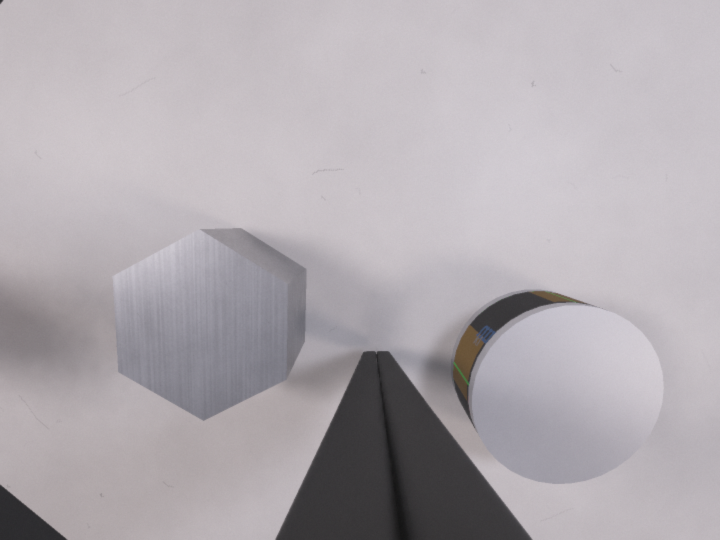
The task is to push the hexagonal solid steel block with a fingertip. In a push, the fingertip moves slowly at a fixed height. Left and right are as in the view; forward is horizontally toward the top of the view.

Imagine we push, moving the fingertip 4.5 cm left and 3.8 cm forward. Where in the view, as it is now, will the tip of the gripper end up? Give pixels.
(288, 283)

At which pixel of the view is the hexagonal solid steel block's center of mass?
(224, 314)

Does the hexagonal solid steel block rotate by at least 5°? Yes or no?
Yes

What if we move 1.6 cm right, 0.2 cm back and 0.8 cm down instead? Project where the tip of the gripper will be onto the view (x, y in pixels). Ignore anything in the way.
(404, 353)
